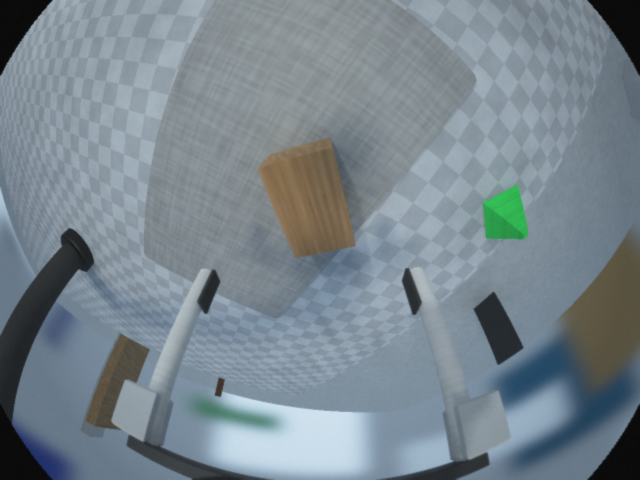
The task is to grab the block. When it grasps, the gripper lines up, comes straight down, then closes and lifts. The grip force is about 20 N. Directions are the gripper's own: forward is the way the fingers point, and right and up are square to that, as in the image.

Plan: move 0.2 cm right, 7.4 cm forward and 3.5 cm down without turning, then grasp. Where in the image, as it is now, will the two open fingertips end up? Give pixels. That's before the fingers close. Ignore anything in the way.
(259, 245) and (375, 243)

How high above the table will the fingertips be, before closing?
2.4 cm

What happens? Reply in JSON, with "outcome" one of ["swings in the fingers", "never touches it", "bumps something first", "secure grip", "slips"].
{"outcome": "slips"}

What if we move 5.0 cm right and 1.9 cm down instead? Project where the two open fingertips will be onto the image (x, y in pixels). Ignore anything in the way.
(304, 298) and (462, 289)

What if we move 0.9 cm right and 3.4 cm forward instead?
(247, 241) and (402, 238)
